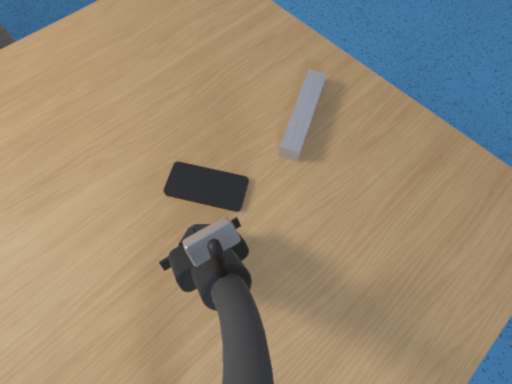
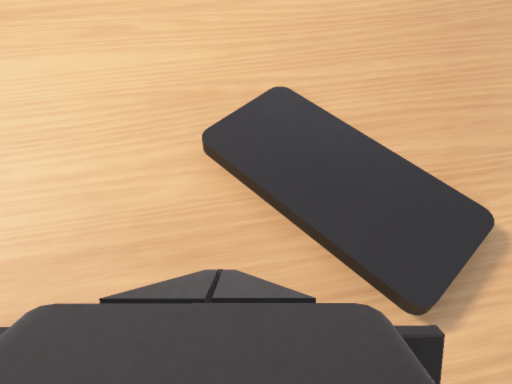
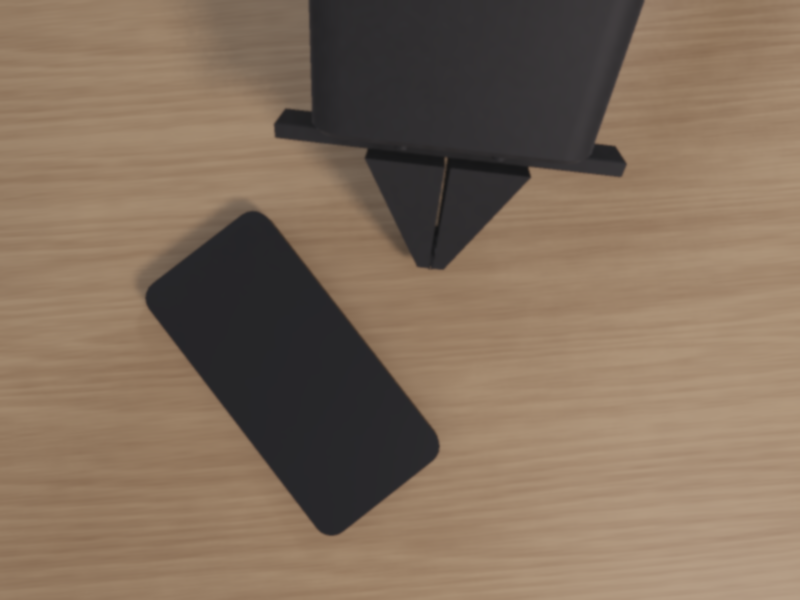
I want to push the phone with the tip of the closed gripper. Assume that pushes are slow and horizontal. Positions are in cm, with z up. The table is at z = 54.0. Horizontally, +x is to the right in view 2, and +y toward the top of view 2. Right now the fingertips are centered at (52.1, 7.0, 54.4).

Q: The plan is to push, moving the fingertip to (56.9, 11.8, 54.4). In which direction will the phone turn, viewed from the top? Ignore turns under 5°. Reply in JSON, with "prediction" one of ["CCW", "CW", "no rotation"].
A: {"prediction": "no rotation"}
